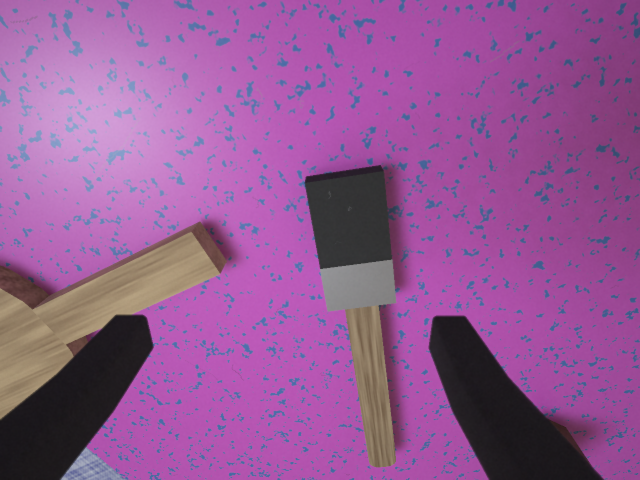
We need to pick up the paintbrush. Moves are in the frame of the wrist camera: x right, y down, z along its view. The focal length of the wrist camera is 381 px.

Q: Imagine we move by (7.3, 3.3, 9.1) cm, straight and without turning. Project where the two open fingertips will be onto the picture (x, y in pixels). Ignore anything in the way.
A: (370, 354) and (521, 355)

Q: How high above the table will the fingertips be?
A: 2.8 cm

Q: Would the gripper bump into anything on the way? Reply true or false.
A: false
